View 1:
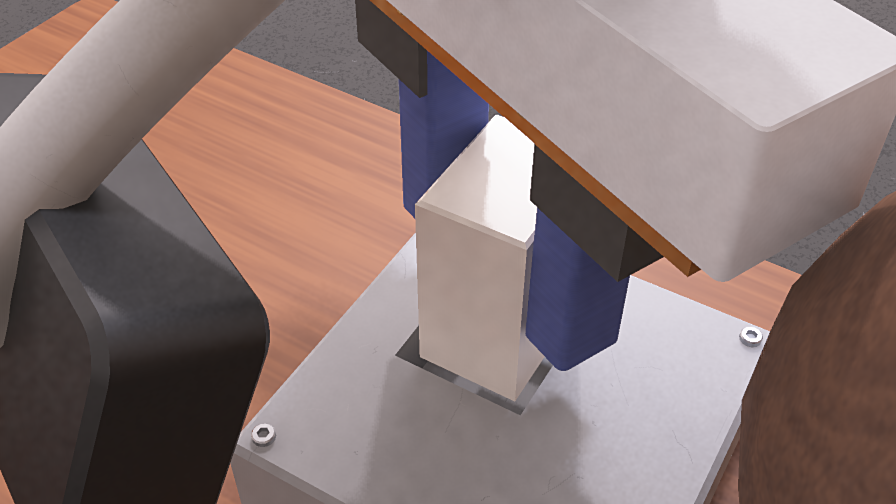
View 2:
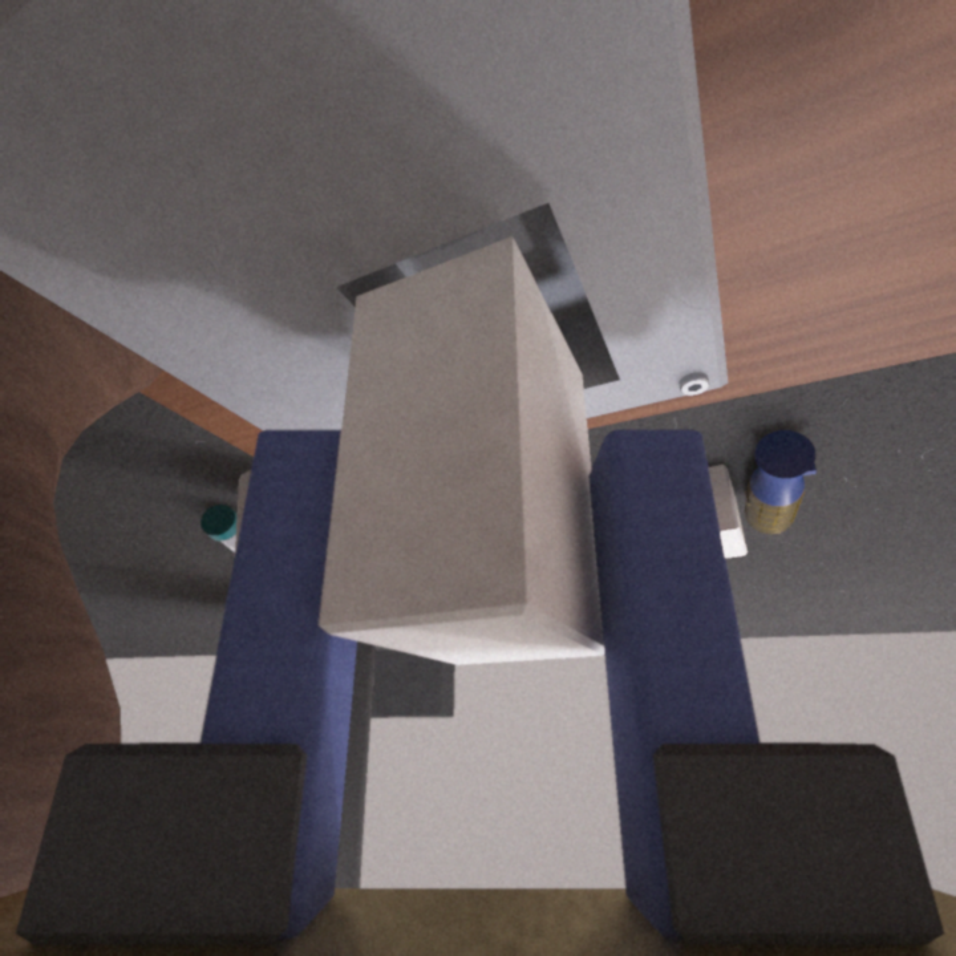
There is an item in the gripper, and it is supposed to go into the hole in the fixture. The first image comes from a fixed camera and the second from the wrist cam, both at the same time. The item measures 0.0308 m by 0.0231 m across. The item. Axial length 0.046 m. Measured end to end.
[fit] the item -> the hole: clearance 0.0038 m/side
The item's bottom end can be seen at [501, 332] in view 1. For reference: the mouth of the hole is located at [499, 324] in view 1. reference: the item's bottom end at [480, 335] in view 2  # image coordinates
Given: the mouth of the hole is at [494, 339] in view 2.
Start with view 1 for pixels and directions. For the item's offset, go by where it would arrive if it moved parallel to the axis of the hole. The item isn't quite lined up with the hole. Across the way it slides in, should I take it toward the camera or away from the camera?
away
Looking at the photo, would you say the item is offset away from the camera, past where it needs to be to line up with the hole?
No
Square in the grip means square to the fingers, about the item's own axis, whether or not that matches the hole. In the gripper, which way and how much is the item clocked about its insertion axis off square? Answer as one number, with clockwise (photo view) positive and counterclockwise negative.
-25°
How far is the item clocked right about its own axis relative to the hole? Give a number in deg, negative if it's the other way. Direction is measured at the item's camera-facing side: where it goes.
0
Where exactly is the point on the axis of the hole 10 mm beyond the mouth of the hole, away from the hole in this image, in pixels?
[501, 294]
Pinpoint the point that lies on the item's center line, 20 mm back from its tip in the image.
[504, 270]
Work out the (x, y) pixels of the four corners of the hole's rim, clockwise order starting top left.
[481, 246], [598, 295], [520, 415], [394, 355]
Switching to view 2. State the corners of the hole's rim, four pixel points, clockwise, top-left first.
[335, 287], [548, 202], [620, 380], [462, 420]
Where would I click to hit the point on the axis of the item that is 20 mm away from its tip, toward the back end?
[481, 450]
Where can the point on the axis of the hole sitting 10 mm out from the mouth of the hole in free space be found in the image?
[495, 393]
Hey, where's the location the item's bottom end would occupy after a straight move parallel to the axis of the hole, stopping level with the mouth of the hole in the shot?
[480, 334]
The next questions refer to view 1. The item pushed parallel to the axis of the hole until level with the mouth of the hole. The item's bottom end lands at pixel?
[501, 333]
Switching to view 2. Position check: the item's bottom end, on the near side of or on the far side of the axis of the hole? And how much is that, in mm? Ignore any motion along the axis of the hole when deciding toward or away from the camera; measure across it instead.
1.2 mm to the near side
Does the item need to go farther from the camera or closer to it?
Farther from the camera, by 1.2 mm.
